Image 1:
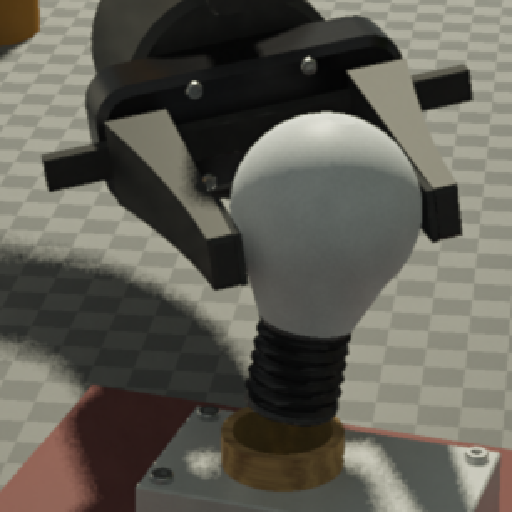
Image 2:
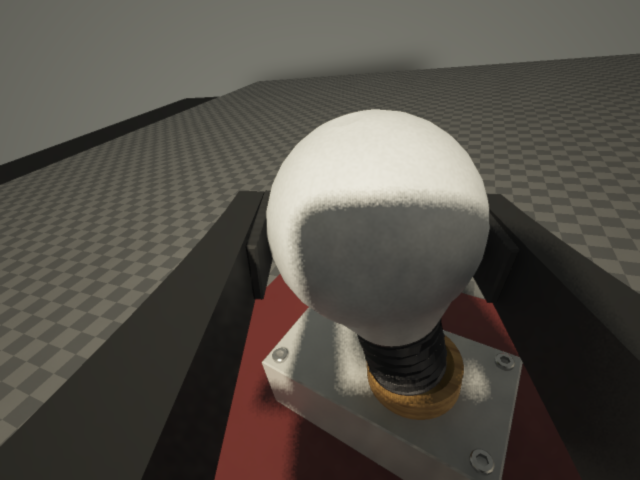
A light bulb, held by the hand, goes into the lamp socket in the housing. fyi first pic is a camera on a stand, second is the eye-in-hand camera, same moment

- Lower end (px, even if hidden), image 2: (406, 360)
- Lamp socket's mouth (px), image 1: (282, 430)
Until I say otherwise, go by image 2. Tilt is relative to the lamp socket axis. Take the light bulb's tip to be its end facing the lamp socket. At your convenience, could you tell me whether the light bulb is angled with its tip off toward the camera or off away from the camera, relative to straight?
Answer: Away
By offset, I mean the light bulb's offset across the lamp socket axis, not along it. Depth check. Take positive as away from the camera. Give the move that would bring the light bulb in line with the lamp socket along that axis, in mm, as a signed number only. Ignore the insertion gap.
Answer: +4.5
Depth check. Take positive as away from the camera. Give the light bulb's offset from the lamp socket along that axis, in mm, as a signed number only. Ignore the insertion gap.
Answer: -4.5
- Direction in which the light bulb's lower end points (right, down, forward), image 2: [0.29, 0.79, 0.54]
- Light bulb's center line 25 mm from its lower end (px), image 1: (305, 320)
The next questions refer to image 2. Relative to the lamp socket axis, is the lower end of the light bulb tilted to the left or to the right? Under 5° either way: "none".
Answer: Right
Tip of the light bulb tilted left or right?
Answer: Right
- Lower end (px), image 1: (290, 406)
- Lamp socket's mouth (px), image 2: (413, 358)
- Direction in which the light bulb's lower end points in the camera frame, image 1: [-0.15, 0.95, 0.28]
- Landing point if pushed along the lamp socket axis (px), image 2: (406, 369)
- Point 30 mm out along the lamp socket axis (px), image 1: (282, 327)
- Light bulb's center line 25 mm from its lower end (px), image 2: (394, 310)
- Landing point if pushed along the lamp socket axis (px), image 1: (290, 422)
